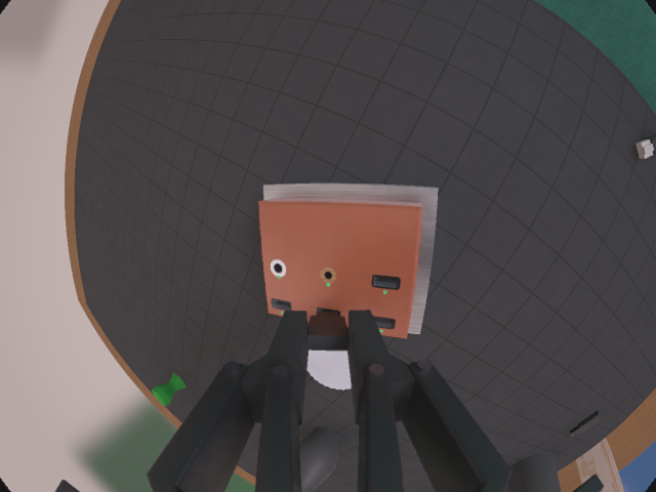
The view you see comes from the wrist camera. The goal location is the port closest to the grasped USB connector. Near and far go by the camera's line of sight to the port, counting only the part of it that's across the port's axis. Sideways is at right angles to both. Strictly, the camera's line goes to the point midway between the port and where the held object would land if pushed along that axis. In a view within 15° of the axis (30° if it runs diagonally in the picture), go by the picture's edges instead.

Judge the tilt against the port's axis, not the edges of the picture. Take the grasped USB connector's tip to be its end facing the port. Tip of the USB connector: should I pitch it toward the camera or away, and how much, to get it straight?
Toward, 23.4°

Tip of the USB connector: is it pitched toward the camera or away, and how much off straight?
Away, 23.4°

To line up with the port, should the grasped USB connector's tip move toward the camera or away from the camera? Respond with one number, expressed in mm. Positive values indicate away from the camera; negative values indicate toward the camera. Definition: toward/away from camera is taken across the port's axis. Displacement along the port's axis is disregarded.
0.7

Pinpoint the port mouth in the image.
[328, 314]

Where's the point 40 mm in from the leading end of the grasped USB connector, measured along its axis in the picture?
[328, 343]

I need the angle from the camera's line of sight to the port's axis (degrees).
36.6°

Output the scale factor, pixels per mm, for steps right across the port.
1.7

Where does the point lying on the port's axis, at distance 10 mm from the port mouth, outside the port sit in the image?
[322, 323]

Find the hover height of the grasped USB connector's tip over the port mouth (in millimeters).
2.6 mm

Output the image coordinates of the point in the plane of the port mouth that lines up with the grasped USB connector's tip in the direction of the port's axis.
[328, 313]

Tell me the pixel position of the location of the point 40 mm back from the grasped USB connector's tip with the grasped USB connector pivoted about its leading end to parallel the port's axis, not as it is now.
[295, 359]

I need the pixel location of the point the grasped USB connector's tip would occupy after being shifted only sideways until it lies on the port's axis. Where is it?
[326, 316]
